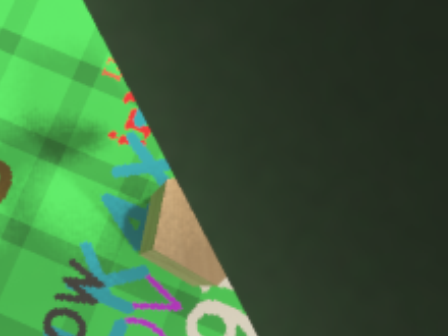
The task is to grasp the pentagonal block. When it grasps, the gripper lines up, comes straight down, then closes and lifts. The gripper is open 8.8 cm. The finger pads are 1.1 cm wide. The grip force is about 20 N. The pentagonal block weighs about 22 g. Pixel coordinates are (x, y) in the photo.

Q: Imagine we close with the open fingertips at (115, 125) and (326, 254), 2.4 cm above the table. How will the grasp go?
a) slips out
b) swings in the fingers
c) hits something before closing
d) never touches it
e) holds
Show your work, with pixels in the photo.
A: Way in: clear.
The fingers overlap it by 1.2 cm from their tips.
They meet a corner or a slope.
That's too steep for friction to hold.
Answer: a
